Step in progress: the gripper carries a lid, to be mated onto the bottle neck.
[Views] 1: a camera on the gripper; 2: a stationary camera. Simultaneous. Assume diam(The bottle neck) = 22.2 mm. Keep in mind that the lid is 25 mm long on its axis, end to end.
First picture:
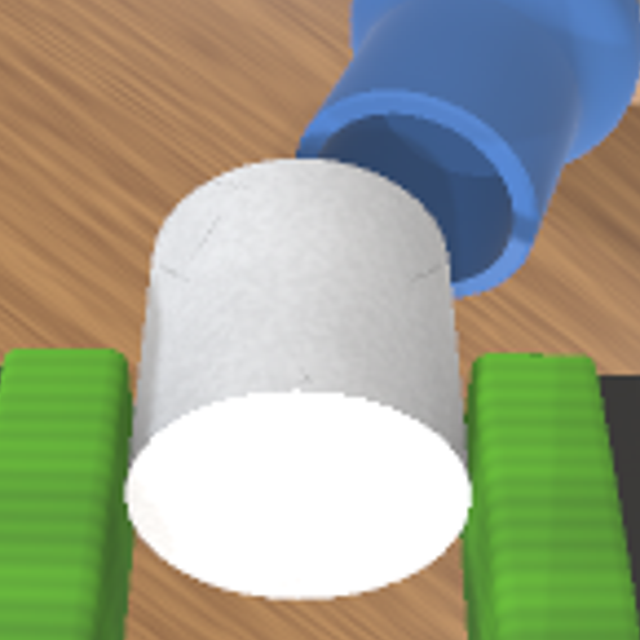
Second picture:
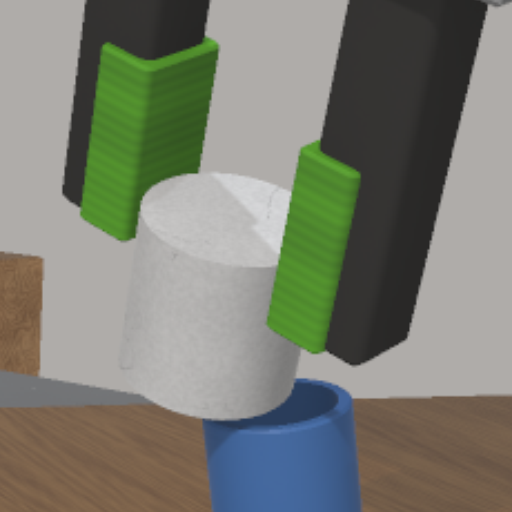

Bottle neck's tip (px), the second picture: [276, 403]
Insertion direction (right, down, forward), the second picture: [0.11, 0.95, 0.30]
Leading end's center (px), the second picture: [206, 368]
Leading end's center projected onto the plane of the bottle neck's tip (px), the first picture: [324, 230]
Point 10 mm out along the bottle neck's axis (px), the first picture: [375, 273]
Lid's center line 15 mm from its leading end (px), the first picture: [299, 401]
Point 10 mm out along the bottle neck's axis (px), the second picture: [270, 338]
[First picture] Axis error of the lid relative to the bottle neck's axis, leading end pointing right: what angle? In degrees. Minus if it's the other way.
-20
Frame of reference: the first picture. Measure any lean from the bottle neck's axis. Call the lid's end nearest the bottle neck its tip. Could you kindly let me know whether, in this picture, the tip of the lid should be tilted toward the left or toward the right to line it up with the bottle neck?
The tip should be tilted toward the right.
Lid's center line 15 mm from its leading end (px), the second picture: [221, 281]
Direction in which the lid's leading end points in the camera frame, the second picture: [-0.14, 0.84, 0.53]
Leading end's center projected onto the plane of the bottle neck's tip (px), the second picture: [210, 407]
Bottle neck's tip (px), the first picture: [411, 202]
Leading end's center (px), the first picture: [300, 271]
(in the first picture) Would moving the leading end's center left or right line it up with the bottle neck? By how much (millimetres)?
6 mm right
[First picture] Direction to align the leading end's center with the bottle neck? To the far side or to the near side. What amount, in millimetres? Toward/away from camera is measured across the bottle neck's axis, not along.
8 mm to the near side
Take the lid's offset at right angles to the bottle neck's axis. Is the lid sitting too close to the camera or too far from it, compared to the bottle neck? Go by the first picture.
Too far
